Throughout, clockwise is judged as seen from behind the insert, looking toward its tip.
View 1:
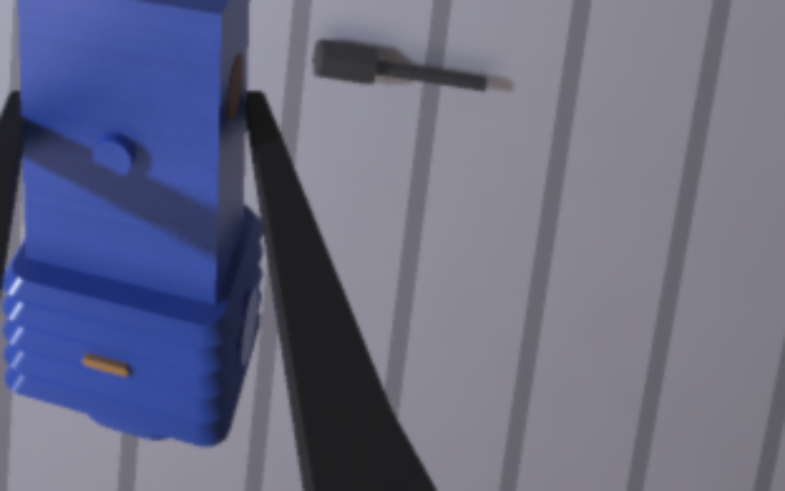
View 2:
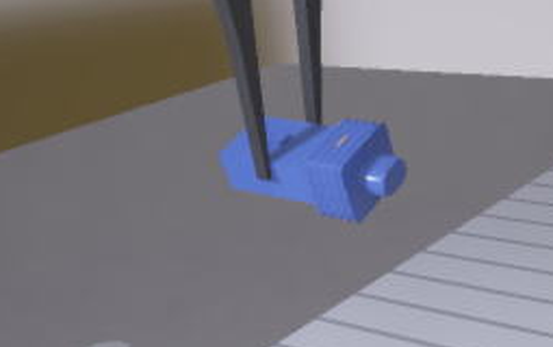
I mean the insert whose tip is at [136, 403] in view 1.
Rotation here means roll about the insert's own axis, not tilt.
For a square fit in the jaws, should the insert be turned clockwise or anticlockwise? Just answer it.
Anticlockwise
